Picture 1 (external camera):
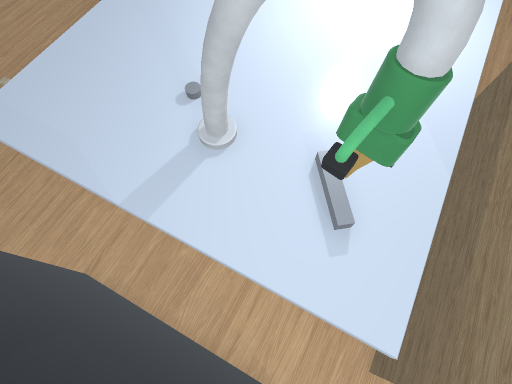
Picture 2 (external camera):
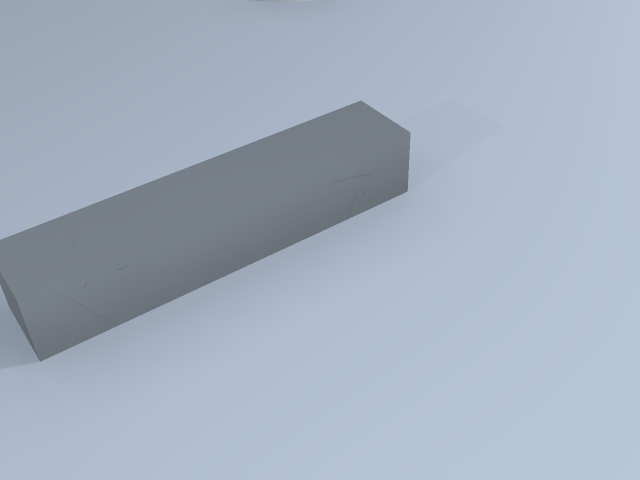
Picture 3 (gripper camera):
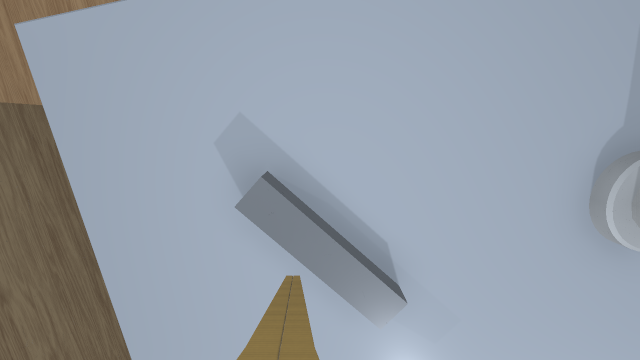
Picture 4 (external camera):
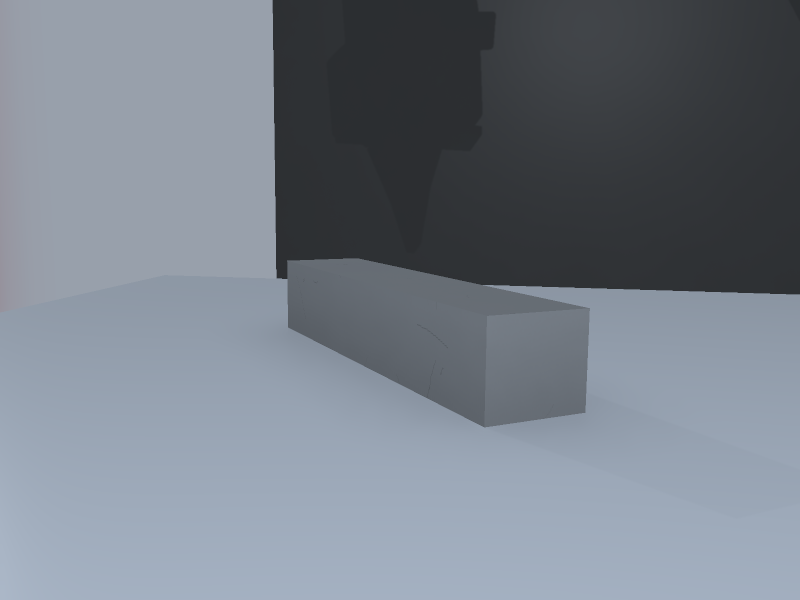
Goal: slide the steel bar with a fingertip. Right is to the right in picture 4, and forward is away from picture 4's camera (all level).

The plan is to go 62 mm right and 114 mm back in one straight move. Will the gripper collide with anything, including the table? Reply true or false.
false
